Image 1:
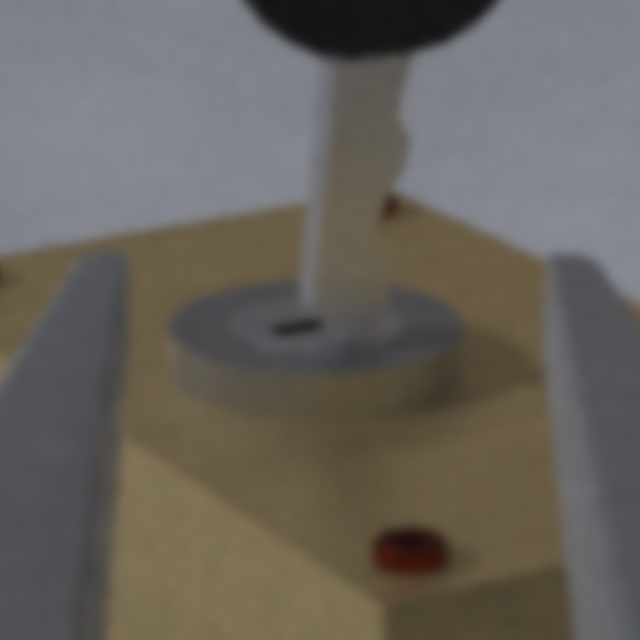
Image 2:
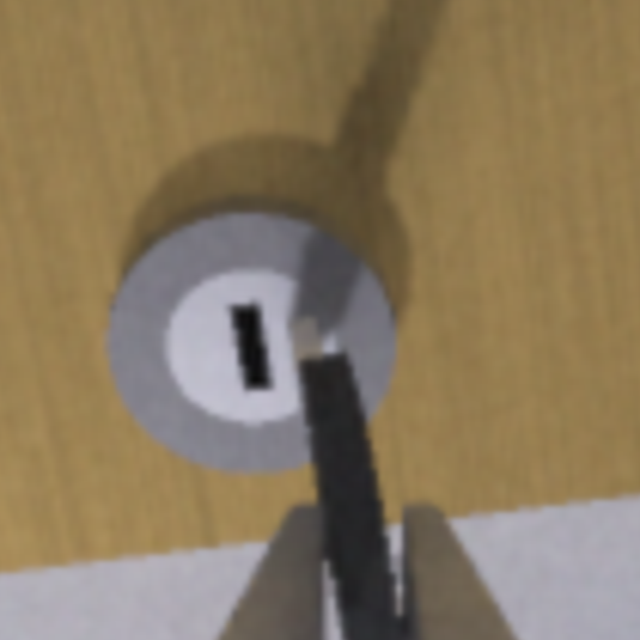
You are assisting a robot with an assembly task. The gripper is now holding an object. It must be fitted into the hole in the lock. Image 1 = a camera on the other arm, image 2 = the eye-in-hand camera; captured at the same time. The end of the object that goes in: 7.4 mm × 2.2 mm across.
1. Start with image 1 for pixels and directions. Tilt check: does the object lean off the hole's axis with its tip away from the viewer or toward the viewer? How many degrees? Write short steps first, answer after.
If it were straight, the object would be seen about 71° from end-on
It's seen about 67° from end-on
Its tail end leans 71 - 67 = 4° toward the viewer, so its tip points away from the viewer
Answer: 4° away
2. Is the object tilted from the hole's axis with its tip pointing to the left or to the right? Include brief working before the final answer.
Tip at (345, 335)
20 mm back along its center line: (368, 86)
If it were straight, that would be at (343, 79)
The difference has a component of 24.2 px to the right
At about 13.54 px/mm, that's 24.2 / 13.54 = 1.8 mm
Its tail end leans asin(1.8 / 20) = 5° that way, so its tip points to the left
Answer: Left
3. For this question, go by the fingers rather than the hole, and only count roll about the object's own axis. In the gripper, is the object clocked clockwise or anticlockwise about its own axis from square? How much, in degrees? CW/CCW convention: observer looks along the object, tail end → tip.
8° anticlockwise
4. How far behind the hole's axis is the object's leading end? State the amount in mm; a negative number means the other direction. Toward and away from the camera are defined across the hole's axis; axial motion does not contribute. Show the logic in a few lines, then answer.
Image 1: tip at (345, 335), hole at (316, 324)
Image 2: tip at (302, 340), hole at (251, 347)
Let g be the gap along the axis, d the offset away from image 1's camera, and s the offset to the right in image 1
s ≈ 2.2 mm
In image 1 it looks -0.8 mm out along the axis: 0.95 g + 0.32 d = -0.8
In image 2 it looks 4.0 mm across the axis (right is positive): -0.95 d + 0.32 s = 4.0
Solving: g = 0.3 mm, d = -3.5 mm
Answer: -3.5
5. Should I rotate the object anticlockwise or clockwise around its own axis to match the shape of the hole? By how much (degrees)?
0°
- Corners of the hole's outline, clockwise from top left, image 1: (265, 328), (351, 312), (367, 320), (281, 337)
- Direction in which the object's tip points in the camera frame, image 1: [-0.08, 0.93, 0.37]
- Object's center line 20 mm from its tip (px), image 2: (330, 448)
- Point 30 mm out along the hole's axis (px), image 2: (240, 537)
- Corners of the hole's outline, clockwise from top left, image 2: (228, 305), (259, 301), (274, 387), (244, 391)
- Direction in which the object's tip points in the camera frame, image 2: [-0.11, -0.43, 0.90]
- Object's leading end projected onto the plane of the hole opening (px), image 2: (302, 338)
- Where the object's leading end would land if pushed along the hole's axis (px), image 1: (345, 339)
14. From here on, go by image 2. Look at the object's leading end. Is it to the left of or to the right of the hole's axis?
Right
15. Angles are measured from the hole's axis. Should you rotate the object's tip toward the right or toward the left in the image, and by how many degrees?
Toward the right, 6°
